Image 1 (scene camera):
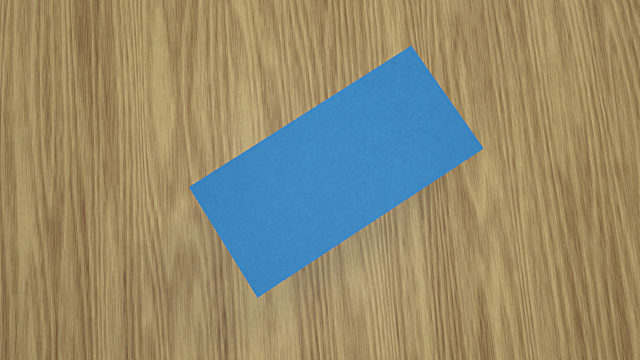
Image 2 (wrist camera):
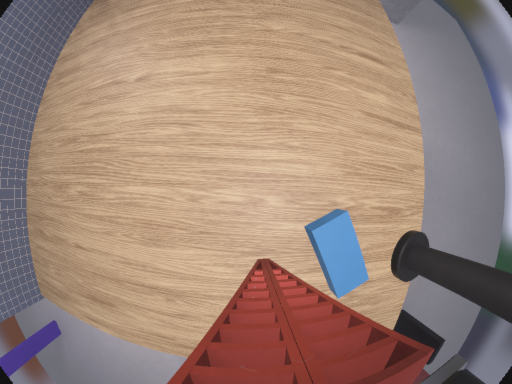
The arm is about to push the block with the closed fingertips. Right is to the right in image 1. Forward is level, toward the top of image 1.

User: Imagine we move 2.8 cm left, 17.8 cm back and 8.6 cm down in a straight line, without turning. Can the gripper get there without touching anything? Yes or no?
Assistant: Yes
